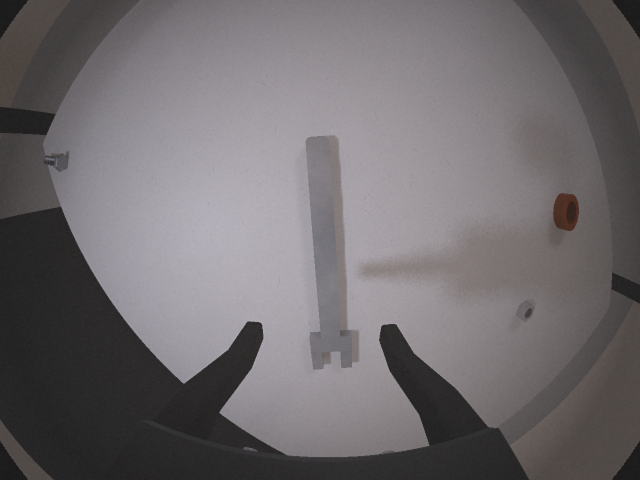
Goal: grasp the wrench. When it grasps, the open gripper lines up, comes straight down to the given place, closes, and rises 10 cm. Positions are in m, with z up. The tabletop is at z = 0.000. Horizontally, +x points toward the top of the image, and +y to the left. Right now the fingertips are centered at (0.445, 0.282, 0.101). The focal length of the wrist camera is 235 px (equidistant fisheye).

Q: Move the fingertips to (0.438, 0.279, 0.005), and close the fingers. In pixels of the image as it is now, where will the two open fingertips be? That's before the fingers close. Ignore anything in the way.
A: (291, 281) and (361, 282)

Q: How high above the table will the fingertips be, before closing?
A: 0.005 m

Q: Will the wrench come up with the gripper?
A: Yes.

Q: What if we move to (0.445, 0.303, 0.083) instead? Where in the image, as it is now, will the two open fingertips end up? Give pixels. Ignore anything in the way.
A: (239, 313) and (343, 318)

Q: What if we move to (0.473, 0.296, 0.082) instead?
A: (245, 275) and (356, 278)

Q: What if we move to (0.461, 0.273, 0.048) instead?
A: (290, 274) and (379, 276)

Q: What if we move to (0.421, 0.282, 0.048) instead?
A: (280, 320) and (363, 321)

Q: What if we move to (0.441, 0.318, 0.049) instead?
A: (236, 296) and (319, 300)

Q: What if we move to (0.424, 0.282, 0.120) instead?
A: (260, 378) and (381, 380)

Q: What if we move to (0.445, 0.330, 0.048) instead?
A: (223, 290) and (304, 295)

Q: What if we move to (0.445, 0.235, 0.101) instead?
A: (344, 333) and (450, 326)
